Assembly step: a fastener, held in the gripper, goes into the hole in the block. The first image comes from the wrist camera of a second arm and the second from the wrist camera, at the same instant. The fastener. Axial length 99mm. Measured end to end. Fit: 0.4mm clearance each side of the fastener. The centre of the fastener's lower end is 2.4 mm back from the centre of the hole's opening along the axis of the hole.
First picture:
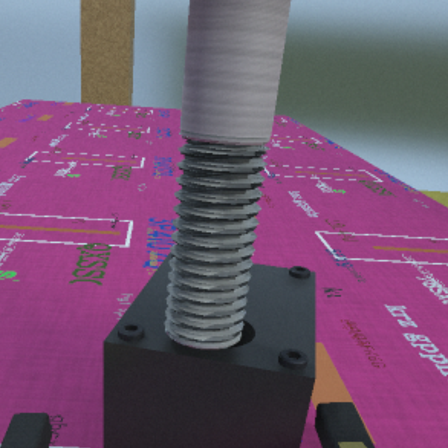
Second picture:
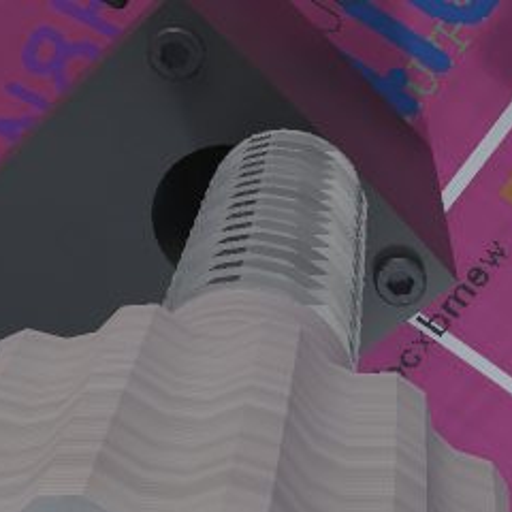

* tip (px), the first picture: x=202, y=332
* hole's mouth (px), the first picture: x=216, y=328
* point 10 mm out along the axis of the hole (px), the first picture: x=220, y=294
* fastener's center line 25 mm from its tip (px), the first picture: x=213, y=235
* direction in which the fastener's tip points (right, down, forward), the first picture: [-0.07, 0.89, 0.45]
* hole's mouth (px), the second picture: x=231, y=220
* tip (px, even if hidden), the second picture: x=288, y=199
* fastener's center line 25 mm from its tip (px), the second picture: x=271, y=282
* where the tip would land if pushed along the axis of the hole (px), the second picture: x=289, y=193
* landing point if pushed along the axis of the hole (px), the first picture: x=202, y=341

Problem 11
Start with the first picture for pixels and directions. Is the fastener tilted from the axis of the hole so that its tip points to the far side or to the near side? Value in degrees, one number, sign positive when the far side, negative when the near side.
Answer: -2.0

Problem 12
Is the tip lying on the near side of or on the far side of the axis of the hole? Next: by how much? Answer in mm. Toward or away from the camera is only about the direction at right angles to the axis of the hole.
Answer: 7.9 mm to the near side

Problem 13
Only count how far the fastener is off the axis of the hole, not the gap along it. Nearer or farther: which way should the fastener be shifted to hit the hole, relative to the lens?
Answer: Farther

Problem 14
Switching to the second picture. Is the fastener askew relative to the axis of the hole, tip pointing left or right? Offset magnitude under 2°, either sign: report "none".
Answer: none

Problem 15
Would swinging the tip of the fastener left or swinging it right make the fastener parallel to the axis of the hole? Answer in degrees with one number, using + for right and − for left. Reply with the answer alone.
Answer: -1.2
